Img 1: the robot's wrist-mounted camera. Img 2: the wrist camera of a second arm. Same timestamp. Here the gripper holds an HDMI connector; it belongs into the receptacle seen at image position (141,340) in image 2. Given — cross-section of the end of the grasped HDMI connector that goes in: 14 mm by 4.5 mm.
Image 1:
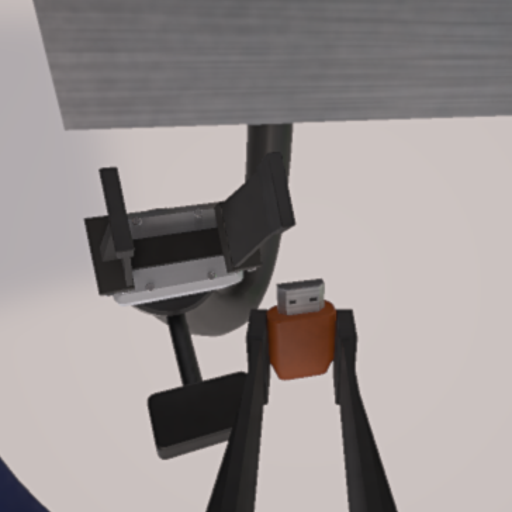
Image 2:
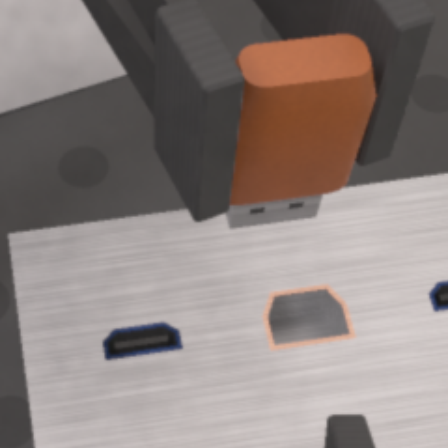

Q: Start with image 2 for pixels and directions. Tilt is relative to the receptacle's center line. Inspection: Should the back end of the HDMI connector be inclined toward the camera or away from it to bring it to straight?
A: The back end should be inclined 1.8° toward the camera.

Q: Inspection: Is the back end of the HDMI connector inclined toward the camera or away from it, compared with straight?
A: The back end is inclined 1.8° away from the camera.

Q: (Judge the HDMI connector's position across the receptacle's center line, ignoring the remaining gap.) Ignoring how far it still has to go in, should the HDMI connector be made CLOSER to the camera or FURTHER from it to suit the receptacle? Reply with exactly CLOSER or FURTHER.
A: FURTHER

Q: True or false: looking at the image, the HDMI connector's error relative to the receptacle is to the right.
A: True

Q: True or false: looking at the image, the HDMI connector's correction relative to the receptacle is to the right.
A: False
